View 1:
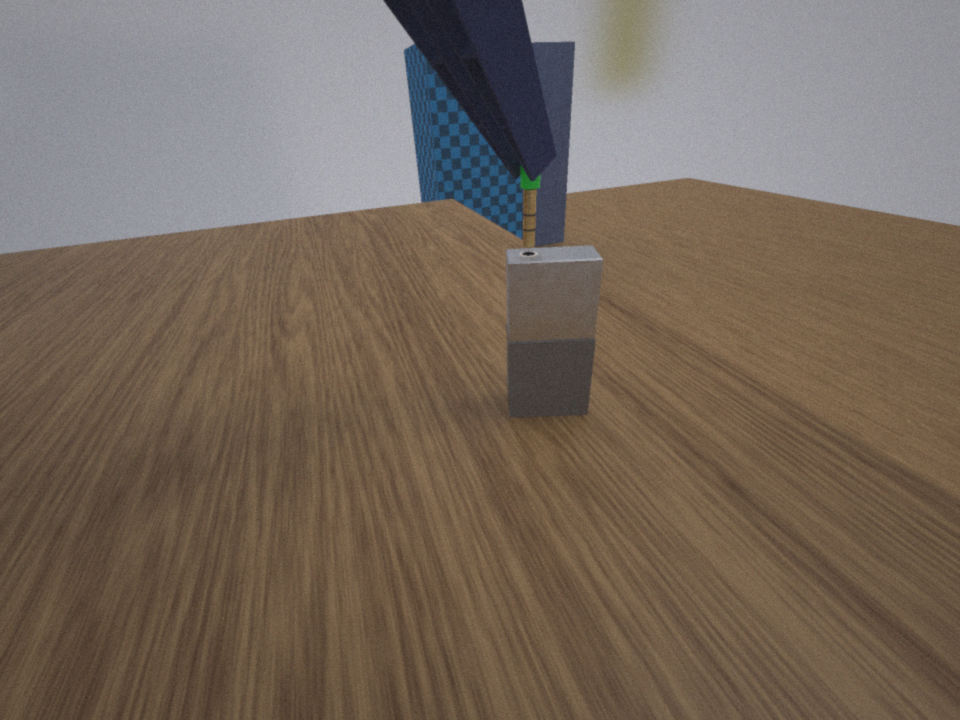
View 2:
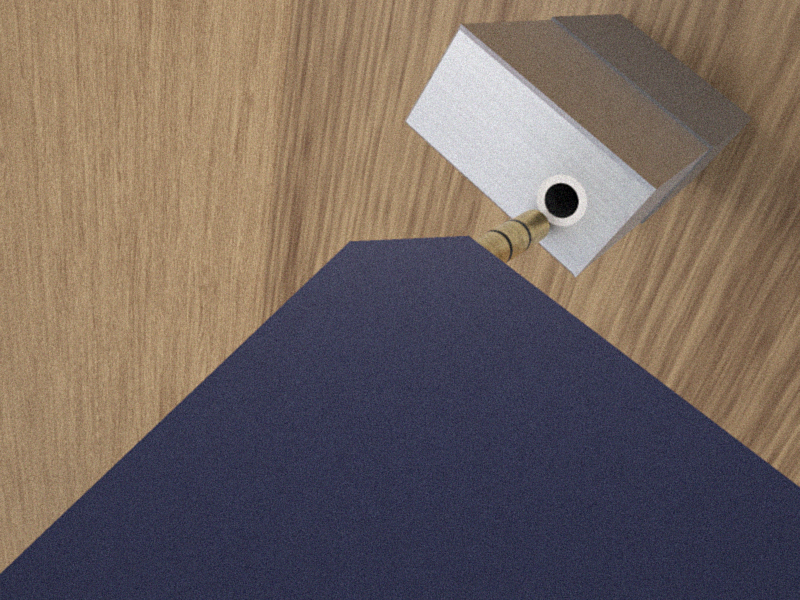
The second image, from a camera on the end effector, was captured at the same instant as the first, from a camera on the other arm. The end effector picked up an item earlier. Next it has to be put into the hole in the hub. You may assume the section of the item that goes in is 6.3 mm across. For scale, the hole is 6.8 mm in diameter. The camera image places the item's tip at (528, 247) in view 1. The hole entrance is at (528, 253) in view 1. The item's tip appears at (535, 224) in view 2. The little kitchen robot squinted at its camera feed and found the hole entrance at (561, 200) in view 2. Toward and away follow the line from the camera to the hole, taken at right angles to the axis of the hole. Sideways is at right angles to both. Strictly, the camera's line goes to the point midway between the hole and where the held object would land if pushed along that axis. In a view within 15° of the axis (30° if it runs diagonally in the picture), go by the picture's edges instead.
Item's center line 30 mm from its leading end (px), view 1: (530, 187)
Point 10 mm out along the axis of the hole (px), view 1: (528, 234)
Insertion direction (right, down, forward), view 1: [0.05, 0.85, 0.53]
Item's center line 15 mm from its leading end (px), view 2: (499, 245)
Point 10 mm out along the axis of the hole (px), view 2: (540, 212)
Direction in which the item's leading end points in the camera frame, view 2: [0.57, -0.33, 0.75]
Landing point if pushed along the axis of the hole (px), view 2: (539, 222)
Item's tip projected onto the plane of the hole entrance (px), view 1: (528, 250)
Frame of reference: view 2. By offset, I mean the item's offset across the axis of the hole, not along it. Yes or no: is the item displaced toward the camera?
No
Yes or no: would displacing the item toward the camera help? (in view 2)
Yes
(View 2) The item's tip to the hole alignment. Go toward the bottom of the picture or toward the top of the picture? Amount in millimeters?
Up, 1.4 mm
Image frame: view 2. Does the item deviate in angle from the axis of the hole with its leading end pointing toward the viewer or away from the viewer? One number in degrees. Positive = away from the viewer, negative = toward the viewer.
-1
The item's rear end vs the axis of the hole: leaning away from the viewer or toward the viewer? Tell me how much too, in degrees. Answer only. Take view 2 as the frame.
Away, 1 degree
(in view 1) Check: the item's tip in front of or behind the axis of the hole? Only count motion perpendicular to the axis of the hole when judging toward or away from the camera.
Behind
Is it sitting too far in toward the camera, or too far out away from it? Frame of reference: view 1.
Too far out away from it
